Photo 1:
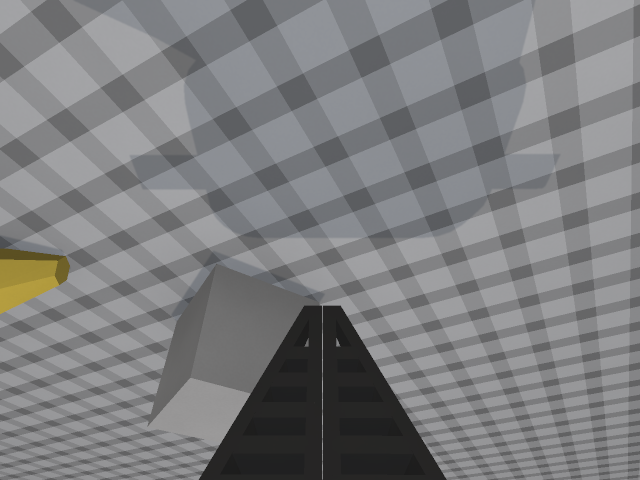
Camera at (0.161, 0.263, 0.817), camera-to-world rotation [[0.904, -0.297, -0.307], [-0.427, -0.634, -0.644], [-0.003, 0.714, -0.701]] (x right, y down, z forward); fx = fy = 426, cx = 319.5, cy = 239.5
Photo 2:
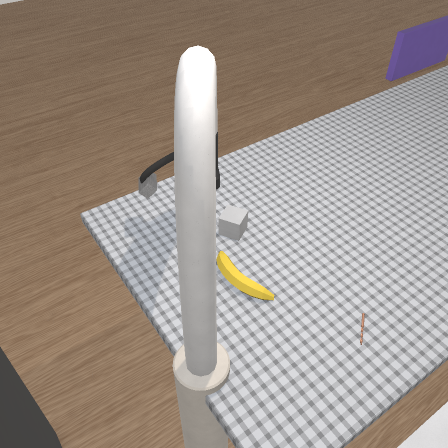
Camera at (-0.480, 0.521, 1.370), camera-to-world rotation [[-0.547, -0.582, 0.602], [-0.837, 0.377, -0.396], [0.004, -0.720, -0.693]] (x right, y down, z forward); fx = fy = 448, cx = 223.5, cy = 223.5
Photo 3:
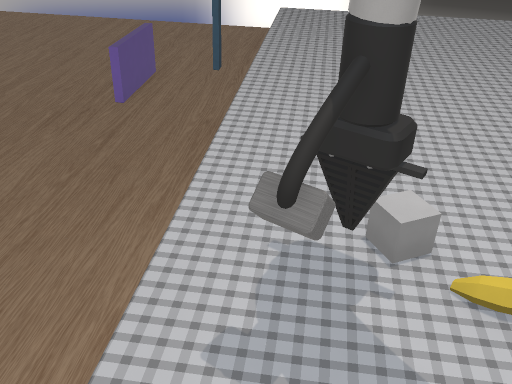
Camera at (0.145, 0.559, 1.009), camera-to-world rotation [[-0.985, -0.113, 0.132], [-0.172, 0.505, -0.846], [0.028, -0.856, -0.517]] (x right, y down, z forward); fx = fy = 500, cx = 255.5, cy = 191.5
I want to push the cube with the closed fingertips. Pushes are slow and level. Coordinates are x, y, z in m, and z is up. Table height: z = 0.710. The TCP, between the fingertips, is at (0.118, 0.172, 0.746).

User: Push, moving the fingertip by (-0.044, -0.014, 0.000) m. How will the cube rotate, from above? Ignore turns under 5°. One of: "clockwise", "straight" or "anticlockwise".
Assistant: anticlockwise

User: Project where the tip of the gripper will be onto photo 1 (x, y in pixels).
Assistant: (220, 365)

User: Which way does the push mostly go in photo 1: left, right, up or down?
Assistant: left

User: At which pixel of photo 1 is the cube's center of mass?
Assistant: (238, 360)

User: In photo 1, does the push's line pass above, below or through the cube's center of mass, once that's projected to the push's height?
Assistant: Above it
